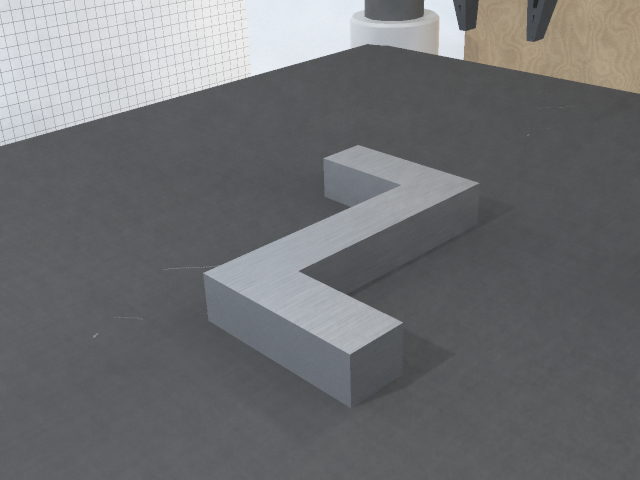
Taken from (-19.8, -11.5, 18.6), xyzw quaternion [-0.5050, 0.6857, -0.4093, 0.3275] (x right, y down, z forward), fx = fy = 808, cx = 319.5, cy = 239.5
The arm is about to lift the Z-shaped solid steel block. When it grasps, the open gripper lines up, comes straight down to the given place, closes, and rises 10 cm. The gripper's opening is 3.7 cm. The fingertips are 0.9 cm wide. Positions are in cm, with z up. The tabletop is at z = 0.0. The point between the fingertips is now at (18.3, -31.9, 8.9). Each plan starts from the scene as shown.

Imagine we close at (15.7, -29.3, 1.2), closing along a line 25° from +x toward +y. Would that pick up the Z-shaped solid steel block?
No

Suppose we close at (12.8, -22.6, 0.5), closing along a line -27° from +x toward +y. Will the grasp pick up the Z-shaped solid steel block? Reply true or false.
false

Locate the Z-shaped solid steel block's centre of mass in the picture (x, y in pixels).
(355, 246)

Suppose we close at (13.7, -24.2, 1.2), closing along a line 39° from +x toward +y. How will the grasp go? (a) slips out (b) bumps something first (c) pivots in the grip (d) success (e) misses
c

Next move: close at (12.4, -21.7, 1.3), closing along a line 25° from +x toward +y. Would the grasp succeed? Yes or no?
Yes

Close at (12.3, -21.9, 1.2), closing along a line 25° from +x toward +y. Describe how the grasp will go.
It's held firmly, and lifts cleanly.

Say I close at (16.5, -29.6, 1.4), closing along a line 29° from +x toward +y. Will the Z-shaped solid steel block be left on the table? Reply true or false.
true

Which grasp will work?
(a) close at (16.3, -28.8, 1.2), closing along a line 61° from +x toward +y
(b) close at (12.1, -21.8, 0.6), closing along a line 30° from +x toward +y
(b)
